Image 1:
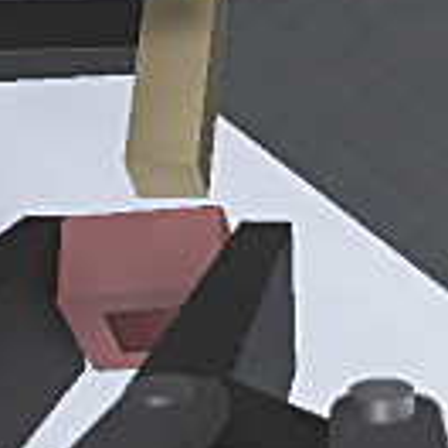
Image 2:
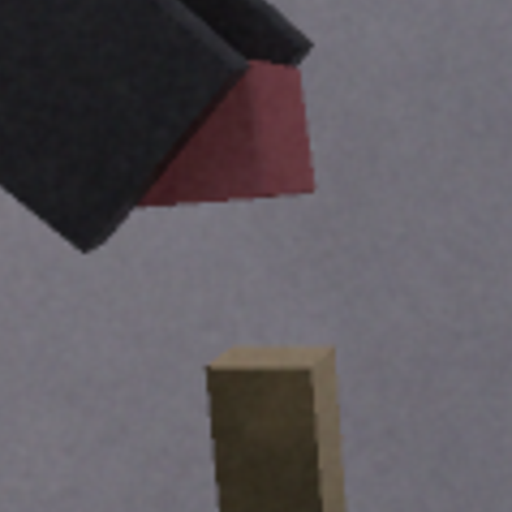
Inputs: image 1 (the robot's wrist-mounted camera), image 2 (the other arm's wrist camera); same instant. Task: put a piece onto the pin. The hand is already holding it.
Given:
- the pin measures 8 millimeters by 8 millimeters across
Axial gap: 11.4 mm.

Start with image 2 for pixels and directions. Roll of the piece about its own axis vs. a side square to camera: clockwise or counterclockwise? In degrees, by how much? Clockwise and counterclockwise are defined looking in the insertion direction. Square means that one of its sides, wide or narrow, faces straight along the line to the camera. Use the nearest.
15.5° clockwise

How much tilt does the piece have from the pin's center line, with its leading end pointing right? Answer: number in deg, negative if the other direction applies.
3.3

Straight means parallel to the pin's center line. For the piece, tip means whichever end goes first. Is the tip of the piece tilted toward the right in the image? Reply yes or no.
yes

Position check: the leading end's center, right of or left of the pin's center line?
left

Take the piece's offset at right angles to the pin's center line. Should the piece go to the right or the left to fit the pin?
It should go to the right.

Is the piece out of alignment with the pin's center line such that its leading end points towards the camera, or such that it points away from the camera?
towards

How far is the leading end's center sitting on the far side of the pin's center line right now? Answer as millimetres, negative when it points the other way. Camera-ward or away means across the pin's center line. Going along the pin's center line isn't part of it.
2.8

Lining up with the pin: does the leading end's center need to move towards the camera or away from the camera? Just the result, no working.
towards
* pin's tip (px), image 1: (166, 181)
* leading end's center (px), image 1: (158, 250)
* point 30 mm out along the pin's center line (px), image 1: (137, 436)
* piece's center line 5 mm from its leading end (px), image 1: (157, 291)
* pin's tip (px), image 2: (271, 356)
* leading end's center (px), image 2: (189, 203)
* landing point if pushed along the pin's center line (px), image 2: (203, 352)
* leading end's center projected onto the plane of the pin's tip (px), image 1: (169, 156)

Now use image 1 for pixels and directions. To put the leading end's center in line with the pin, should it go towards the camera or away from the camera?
away

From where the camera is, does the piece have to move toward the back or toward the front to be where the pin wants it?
back
